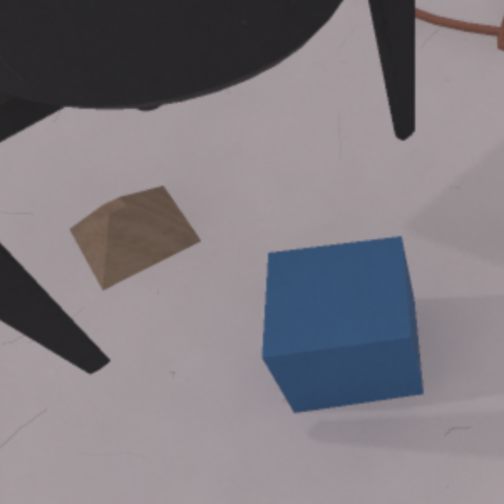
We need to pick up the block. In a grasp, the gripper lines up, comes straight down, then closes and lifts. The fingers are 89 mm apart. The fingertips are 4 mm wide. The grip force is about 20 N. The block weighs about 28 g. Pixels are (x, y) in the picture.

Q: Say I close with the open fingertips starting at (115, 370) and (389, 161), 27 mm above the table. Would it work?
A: No.
